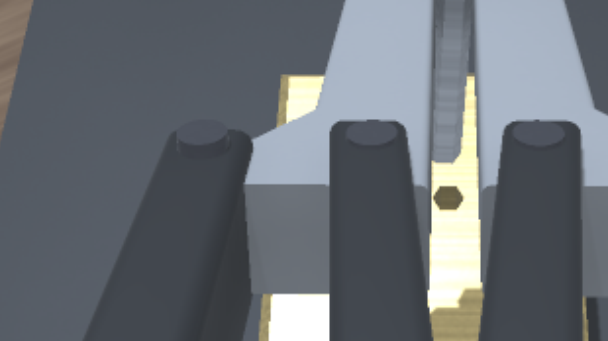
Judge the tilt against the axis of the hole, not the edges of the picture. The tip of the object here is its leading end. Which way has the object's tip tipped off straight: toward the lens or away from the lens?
Toward the lens, by 9°.

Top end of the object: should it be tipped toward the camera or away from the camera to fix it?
toward

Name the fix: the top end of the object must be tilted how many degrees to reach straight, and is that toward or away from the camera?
9 degrees toward the camera

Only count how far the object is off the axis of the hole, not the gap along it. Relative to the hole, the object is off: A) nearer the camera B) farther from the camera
A

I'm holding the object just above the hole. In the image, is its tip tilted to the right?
No

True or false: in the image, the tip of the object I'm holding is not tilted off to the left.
False

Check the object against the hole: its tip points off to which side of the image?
Left
